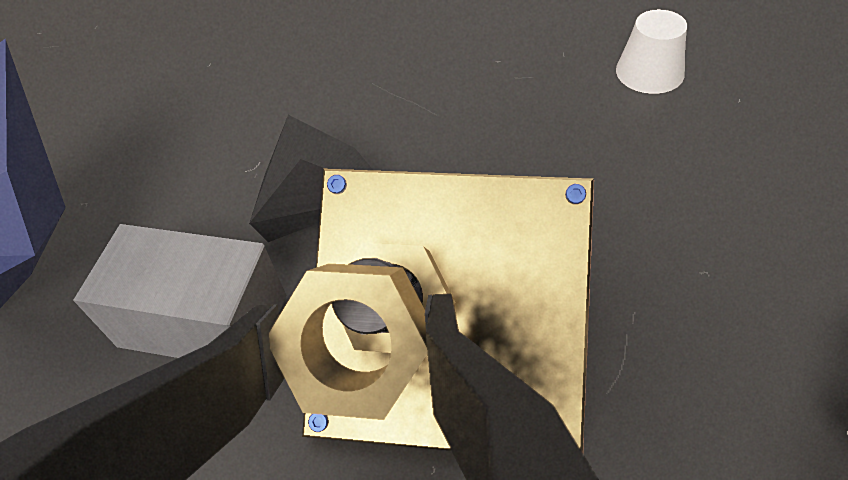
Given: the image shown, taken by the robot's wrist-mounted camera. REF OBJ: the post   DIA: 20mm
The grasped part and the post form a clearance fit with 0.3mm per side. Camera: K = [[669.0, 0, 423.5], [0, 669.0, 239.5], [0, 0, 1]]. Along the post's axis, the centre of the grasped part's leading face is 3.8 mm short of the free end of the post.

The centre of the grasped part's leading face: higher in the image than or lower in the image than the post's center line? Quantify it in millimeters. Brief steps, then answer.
Leading end at [363, 330], post at [366, 295]
Gap along the axis ≈ 3.8 mm
Pushed straight on, it lands at [366, 329]
Its miss has a component of 34.0 px toward the bottom of the picture
Scale that way ≈ 4.0 px/mm
Offset = 34.0 / 4.0 = 8.5 mm
So: lower, 8.5 mm
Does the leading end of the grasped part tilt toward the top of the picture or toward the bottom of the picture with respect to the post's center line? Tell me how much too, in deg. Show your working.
Leading end at [363, 330]
10 mm back along its center line: [353, 338]
If it were straight, that would be at [353, 331]
The difference has a component of 7.4 px toward the bottom of the picture
At about 4.38 px/mm, that's 7.4 / 4.38 = 1.7 mm
Its back end leans asin(1.7 / 10) = 10° that way, so its leading end points toward the top of the picture
So: up, 10 deg
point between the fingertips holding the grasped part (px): [356, 335]
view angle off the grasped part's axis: 18 deg
